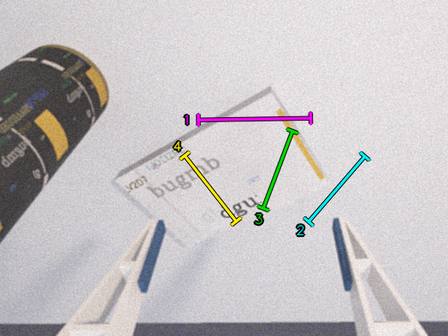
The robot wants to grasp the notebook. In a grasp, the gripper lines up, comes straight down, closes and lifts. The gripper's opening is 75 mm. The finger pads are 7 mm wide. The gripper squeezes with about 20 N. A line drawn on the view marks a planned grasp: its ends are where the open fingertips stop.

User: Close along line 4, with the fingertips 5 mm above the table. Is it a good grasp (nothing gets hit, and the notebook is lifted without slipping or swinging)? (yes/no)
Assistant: no
